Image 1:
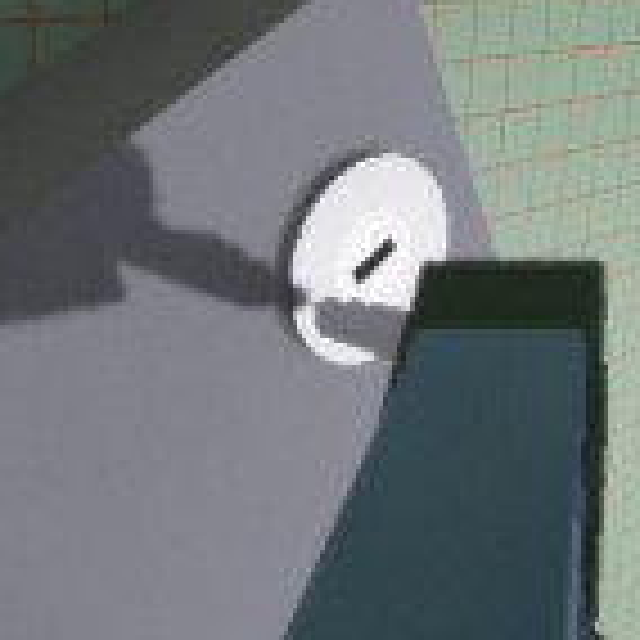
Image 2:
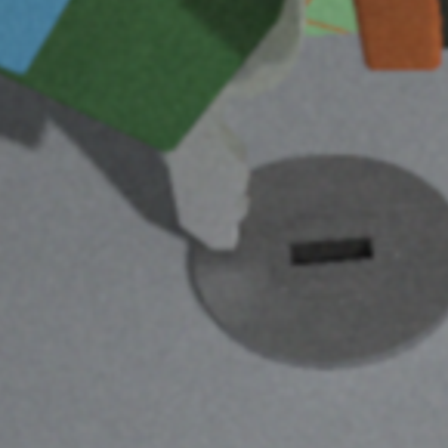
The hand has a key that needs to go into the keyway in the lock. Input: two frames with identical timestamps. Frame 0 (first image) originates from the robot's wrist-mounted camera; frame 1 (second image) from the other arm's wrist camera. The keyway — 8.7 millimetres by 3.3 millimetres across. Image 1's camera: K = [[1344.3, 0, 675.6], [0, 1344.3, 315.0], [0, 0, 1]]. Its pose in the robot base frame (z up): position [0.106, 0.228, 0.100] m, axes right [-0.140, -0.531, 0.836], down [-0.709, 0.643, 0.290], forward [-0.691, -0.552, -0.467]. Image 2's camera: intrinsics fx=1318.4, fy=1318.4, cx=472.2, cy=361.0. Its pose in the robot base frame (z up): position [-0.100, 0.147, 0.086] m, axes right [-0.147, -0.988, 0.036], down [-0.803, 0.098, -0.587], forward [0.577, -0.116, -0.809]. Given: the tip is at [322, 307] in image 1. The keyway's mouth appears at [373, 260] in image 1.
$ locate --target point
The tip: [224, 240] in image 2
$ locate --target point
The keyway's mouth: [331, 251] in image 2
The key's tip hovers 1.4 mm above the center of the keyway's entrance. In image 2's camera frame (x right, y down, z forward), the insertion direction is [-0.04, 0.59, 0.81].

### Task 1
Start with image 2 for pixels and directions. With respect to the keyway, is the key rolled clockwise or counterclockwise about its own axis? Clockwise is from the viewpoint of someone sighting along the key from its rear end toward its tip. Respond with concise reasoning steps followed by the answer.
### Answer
Across its tip, its midline runs from [213, 239] to [236, 241]
Matched to the keyway, that would run from [213, 241] to [236, 239]
So it's rolled about 12° clockwise
Answer: Clockwise
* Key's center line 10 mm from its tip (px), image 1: [377, 324]
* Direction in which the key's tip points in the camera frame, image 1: [-0.82, -0.22, 0.53]
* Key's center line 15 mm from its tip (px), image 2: [206, 125]
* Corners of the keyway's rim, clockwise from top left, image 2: [289, 243], [371, 236], [374, 259], [291, 266]
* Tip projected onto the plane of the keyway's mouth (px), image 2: [226, 249]
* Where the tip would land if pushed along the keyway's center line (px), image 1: [314, 304]
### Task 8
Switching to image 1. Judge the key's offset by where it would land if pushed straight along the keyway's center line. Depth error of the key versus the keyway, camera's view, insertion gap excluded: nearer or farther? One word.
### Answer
nearer
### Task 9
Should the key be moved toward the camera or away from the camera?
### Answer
away from the camera
